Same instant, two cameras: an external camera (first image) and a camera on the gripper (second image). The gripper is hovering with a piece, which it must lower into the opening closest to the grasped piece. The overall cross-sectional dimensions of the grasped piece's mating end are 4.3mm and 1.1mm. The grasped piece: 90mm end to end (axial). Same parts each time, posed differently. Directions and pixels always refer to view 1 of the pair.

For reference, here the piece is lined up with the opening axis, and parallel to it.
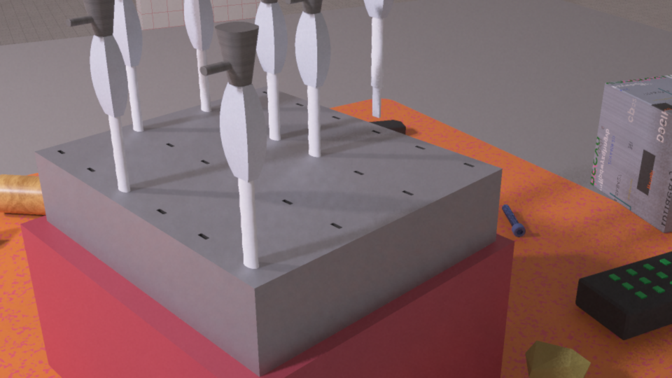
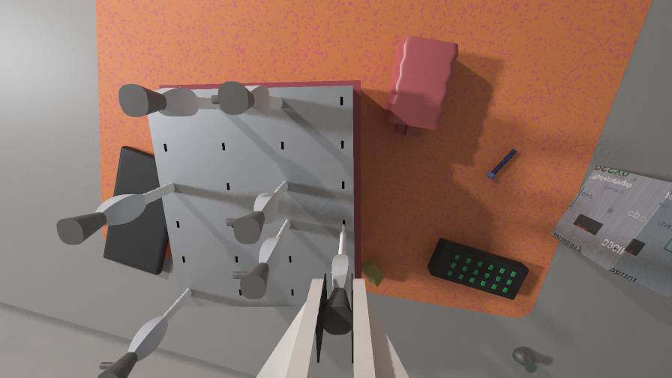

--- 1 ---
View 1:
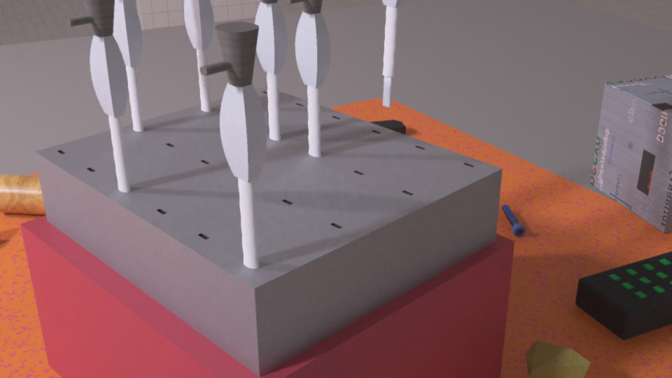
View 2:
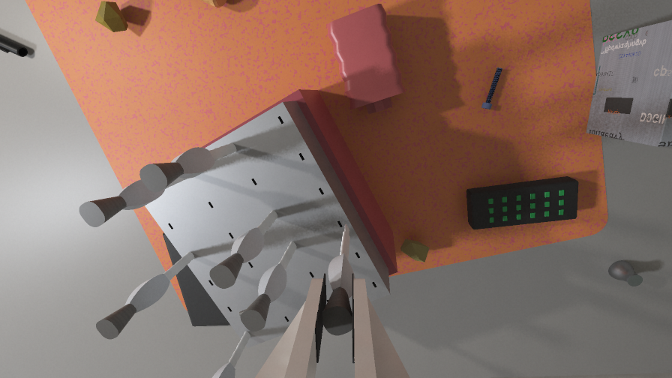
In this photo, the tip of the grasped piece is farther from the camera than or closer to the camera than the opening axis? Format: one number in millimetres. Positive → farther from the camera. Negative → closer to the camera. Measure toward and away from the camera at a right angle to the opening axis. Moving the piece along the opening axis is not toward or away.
+4.6
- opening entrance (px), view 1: (376, 131)
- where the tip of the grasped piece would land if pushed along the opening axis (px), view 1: (386, 128)
